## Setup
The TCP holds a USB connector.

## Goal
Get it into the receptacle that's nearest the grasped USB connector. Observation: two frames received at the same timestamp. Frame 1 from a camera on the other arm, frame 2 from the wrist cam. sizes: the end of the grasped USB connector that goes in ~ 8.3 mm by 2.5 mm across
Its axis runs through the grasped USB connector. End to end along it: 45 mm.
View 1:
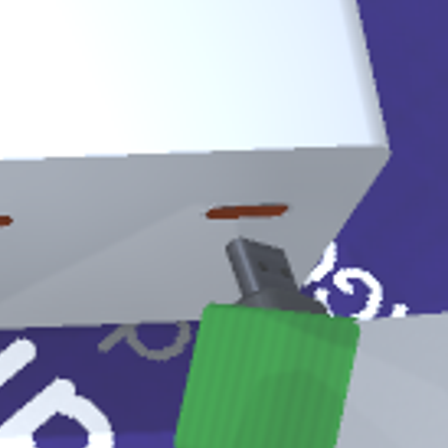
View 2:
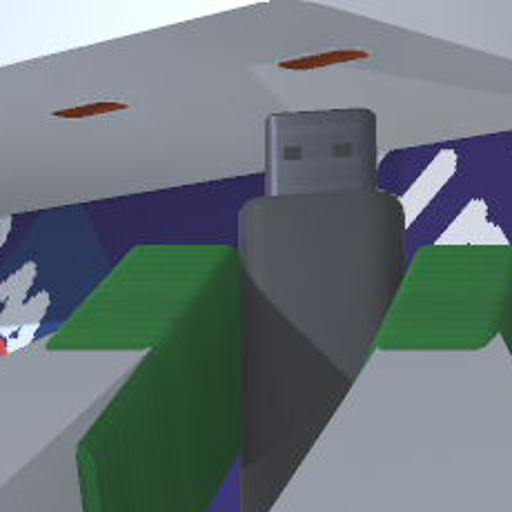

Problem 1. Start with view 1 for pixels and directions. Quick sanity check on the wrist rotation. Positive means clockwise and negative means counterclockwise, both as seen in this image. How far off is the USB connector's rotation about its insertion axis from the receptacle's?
36°
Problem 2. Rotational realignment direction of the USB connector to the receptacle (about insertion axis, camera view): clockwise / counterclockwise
counterclockwise
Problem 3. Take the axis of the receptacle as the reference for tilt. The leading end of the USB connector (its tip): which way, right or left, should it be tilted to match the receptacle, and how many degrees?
Right, 8°
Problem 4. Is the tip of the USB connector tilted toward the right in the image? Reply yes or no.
no
